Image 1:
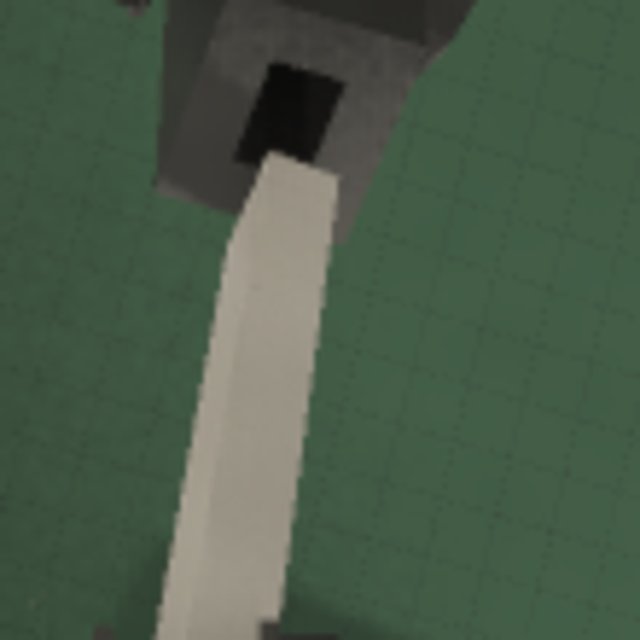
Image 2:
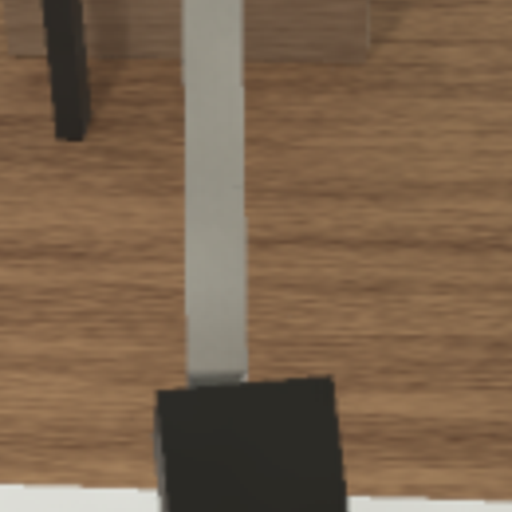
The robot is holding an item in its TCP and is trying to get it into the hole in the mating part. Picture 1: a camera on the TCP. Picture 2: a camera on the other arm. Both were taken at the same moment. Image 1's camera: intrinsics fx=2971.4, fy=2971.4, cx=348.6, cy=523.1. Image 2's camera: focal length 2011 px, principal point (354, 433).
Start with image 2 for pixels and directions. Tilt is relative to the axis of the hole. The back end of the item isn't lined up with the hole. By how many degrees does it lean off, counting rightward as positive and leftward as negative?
+5.3°
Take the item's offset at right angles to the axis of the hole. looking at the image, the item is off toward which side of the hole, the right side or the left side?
the left side
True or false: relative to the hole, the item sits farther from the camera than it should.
True
